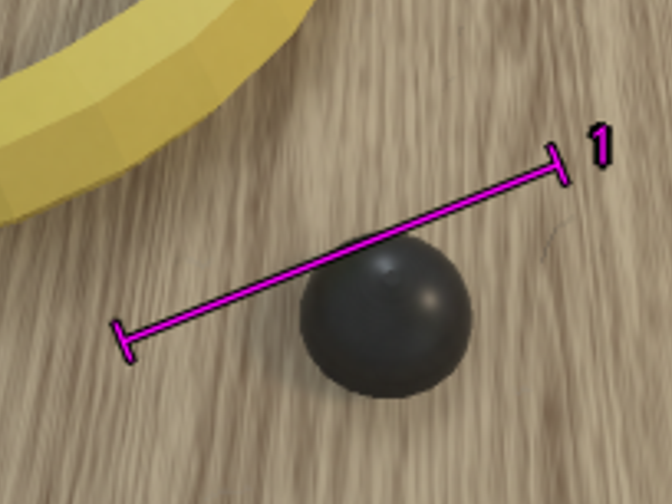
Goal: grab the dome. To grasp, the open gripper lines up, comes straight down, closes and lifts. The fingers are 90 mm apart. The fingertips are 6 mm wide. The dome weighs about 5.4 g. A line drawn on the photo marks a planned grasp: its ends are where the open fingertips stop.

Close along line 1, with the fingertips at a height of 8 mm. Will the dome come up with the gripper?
No.
